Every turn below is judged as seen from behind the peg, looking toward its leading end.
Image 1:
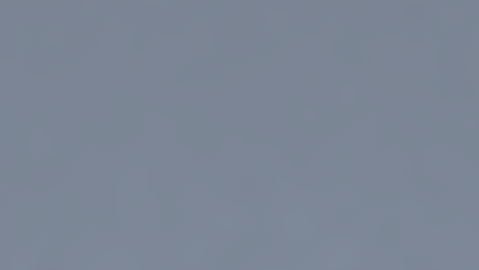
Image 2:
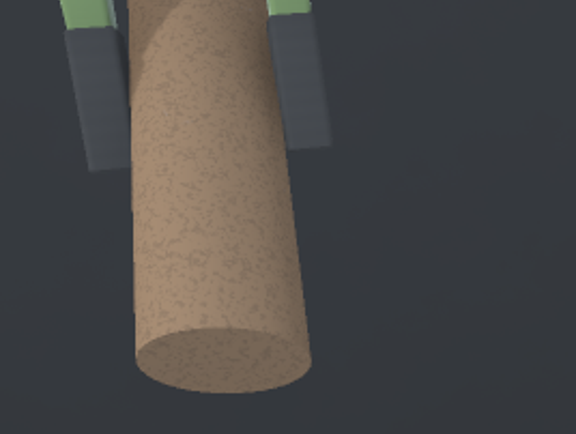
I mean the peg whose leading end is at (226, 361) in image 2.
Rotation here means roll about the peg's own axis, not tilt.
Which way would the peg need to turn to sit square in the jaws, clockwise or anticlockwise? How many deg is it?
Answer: clockwise, 27°

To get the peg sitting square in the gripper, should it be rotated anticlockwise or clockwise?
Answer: clockwise
